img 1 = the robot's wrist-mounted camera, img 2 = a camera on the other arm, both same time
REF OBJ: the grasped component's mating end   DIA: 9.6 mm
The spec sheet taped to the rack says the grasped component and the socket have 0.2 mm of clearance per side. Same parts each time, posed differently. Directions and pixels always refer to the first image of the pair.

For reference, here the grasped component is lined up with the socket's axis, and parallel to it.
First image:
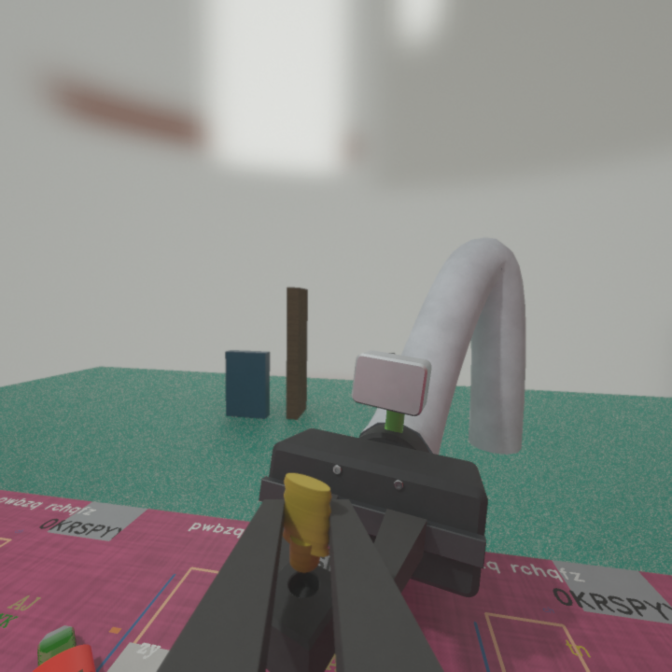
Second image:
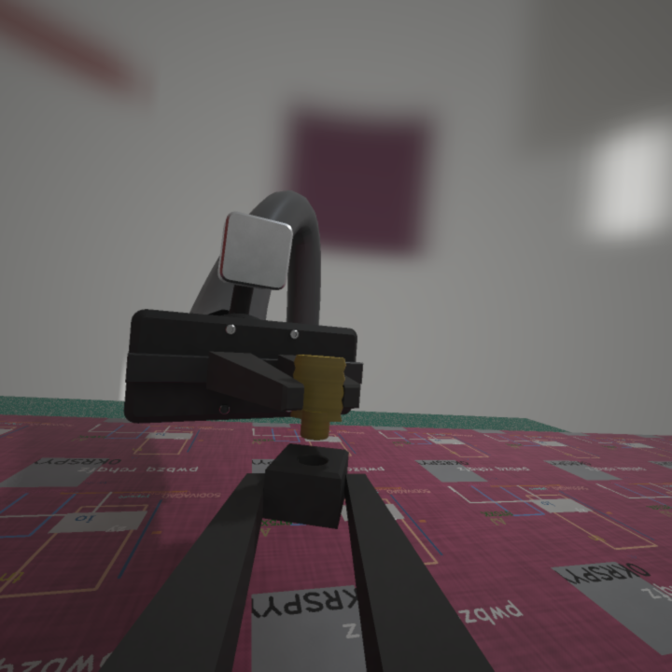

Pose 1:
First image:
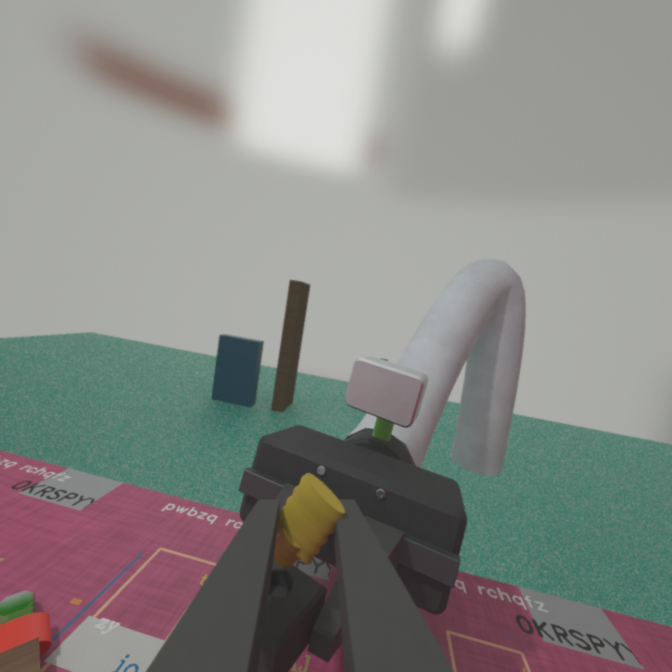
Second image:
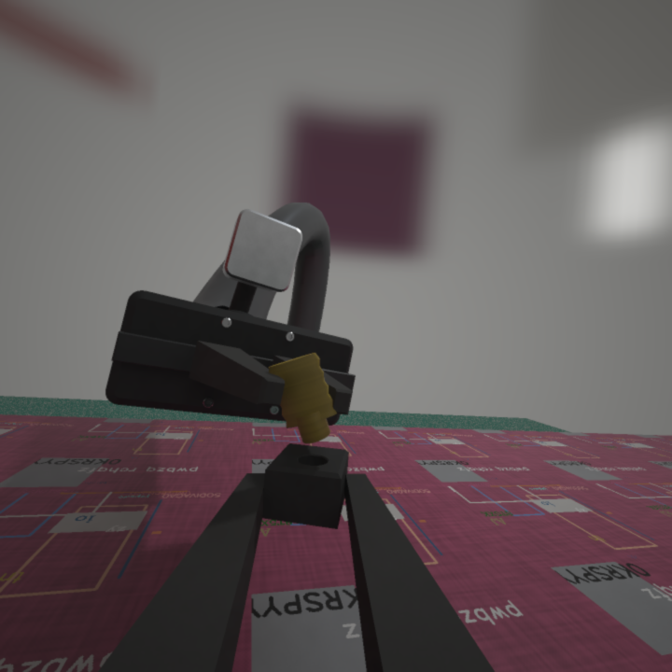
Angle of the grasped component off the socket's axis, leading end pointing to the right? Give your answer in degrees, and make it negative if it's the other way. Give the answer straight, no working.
-21
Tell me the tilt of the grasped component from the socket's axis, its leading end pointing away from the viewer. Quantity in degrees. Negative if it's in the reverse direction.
7
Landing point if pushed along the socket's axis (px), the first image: [279, 576]
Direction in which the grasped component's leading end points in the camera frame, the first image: [-0.52, 0.83, 0.20]
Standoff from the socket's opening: 8.0 mm

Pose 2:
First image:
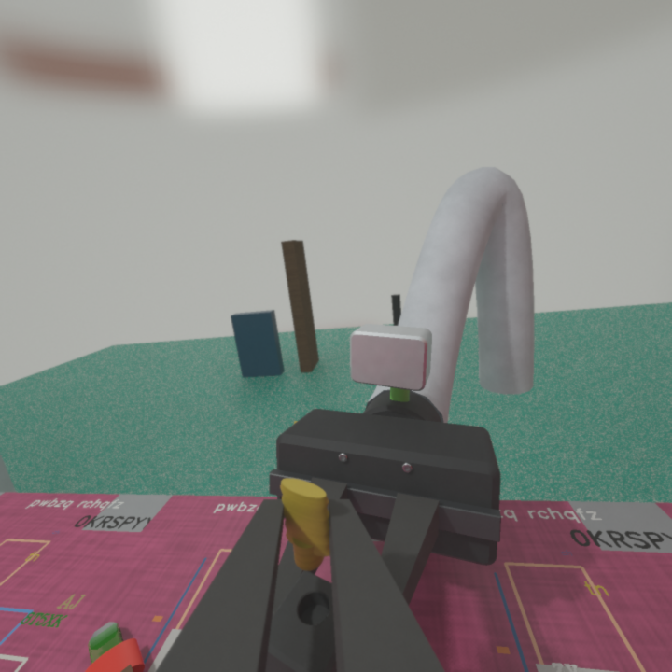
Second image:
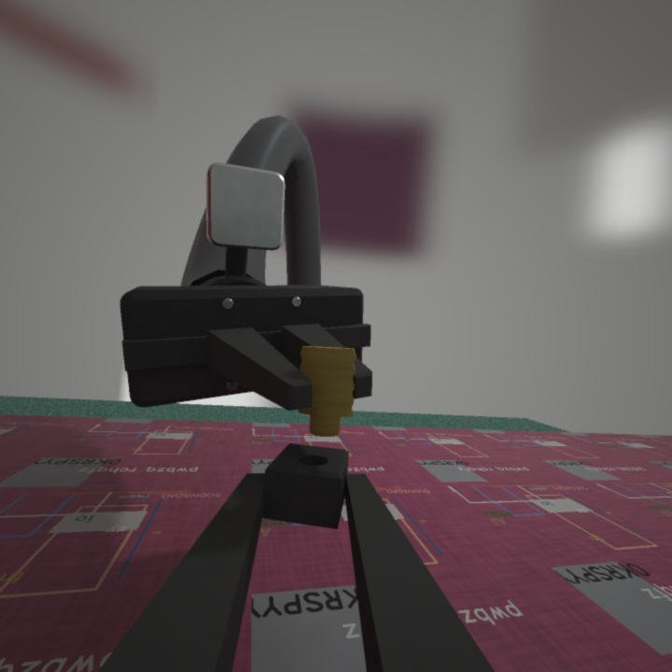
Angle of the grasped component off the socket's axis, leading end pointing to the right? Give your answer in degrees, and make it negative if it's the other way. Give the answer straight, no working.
-2
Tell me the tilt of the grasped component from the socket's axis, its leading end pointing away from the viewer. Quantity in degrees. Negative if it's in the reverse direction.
0
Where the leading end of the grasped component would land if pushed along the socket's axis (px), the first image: [313, 584]
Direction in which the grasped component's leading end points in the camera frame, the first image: [0.06, 0.97, 0.24]
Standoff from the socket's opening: 11.0 mm

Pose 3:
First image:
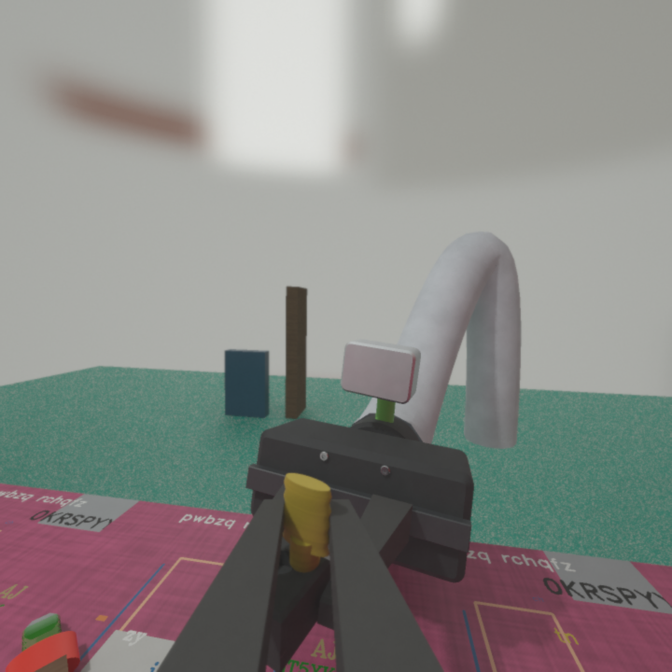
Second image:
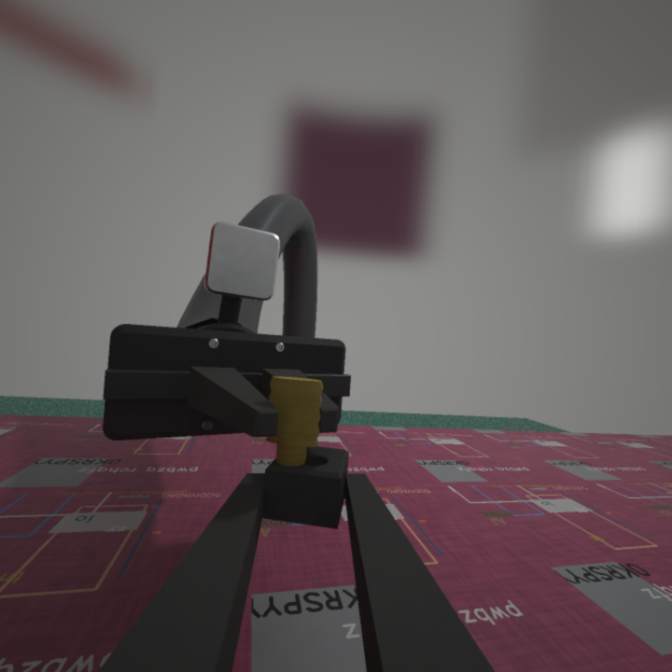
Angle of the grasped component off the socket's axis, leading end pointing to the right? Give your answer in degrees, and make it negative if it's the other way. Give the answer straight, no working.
0
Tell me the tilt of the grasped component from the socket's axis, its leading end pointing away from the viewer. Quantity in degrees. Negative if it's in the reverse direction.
0
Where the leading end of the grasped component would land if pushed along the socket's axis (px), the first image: [304, 561]
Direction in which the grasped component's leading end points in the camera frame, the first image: [-0.04, 0.99, 0.10]
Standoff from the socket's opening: 0.1 mm

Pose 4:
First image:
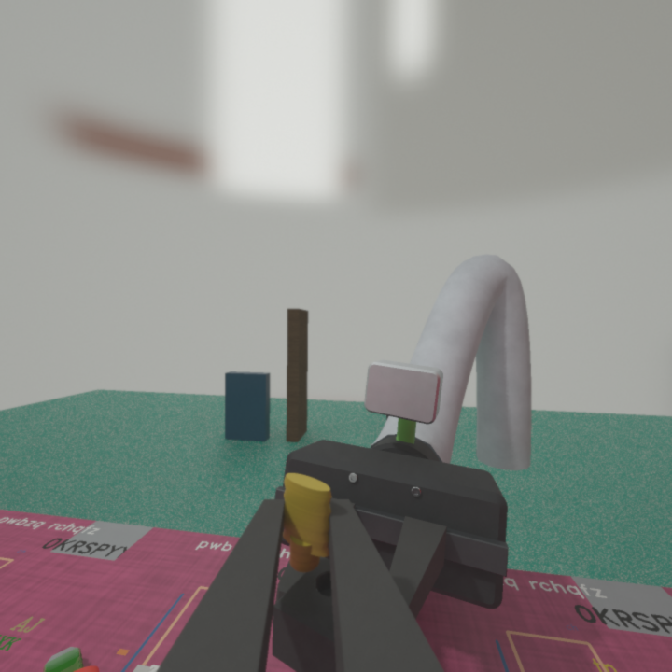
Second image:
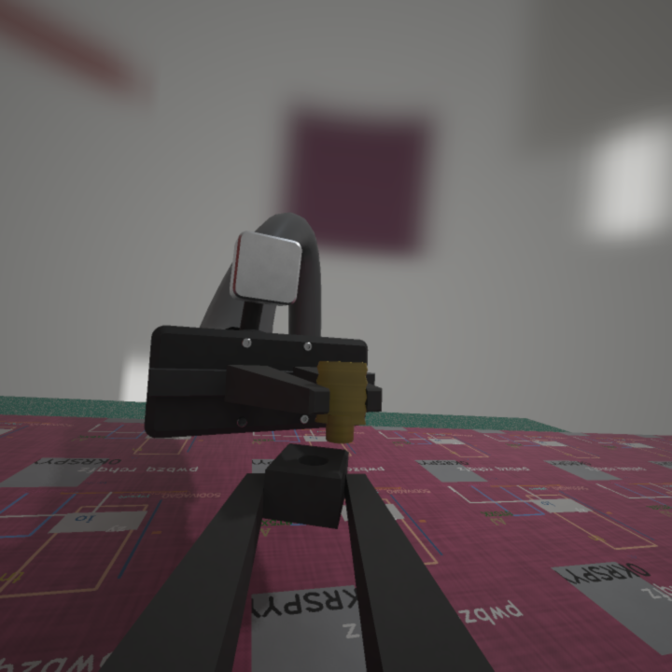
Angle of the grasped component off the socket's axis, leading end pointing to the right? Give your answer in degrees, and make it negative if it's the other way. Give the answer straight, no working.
0
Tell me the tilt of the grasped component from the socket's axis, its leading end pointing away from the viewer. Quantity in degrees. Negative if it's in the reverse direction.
4
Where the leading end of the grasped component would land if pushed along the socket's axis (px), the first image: [304, 580]
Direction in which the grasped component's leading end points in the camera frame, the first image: [-0.04, 0.99, 0.10]
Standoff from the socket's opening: 6.2 mm
